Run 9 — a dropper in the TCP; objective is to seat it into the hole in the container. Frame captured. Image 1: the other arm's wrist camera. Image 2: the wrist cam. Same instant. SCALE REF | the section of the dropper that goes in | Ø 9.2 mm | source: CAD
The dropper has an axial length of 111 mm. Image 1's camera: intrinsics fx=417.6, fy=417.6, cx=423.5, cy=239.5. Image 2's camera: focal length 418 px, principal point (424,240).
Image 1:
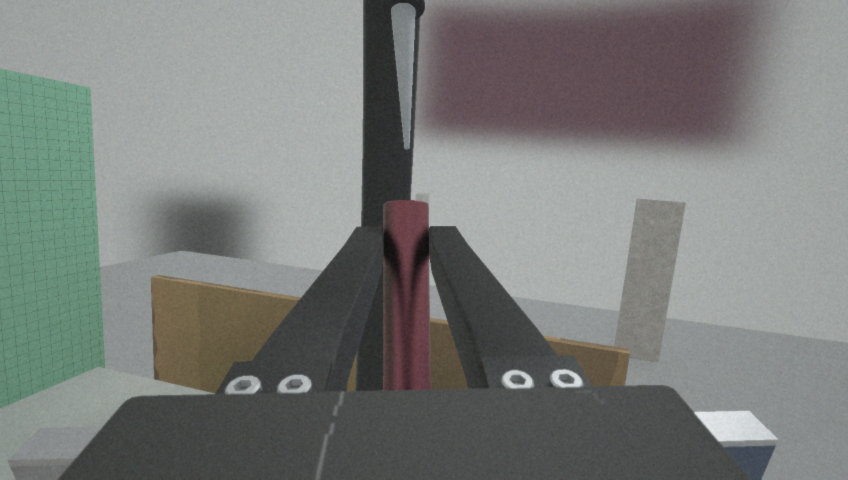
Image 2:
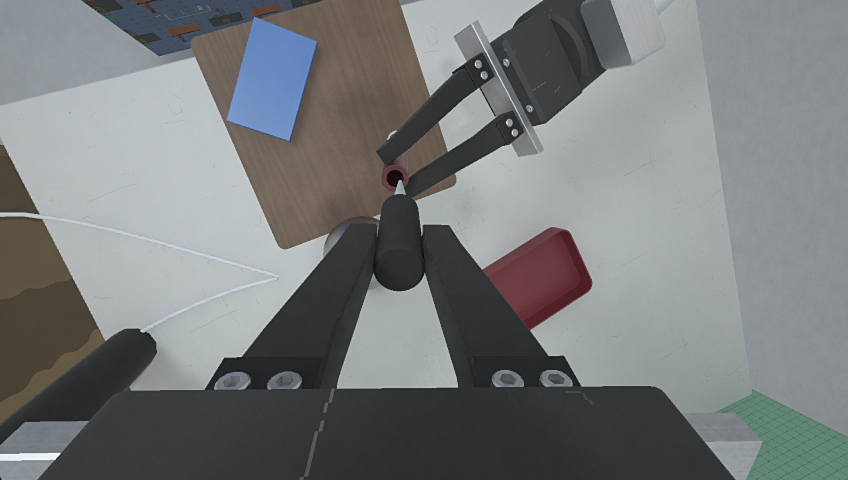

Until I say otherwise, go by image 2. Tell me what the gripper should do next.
Shift the dropper 3 mm left and 2 mm down in the image. Then guide it straight in.
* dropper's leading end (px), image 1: (406,148)
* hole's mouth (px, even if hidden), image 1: (406,204)
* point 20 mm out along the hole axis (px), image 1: (405,150)
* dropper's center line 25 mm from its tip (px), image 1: (405,82)
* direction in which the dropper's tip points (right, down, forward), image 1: [0.03, 0.99, -0.11]
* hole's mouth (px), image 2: (395,178)
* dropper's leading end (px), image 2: (400,181)
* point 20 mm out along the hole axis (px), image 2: (394,186)
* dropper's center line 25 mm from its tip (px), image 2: (400,193)
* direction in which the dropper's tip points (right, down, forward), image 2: [-0.05, -0.38, 0.93]
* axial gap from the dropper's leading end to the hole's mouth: 20 mm
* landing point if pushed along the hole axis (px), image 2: (400,174)
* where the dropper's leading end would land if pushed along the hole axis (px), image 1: (407,201)
